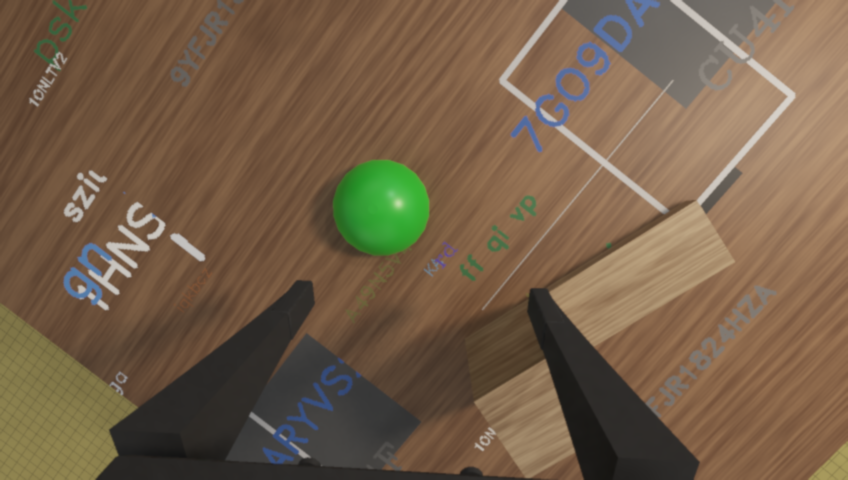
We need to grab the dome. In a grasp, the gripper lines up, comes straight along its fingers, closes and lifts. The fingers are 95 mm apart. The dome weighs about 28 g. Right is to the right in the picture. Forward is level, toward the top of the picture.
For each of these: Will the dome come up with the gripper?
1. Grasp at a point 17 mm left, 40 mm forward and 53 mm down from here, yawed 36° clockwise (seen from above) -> Yes
